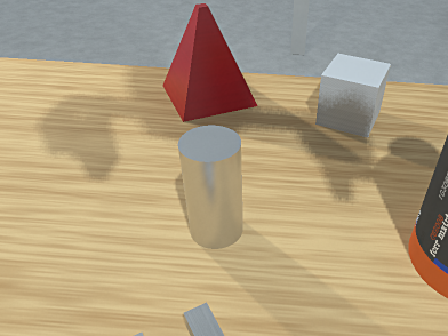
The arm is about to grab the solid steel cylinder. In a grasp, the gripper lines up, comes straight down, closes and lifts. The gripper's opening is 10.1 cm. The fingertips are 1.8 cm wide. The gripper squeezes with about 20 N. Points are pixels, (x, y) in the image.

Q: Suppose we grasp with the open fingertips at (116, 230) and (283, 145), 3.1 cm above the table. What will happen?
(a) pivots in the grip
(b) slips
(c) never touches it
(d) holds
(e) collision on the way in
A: d
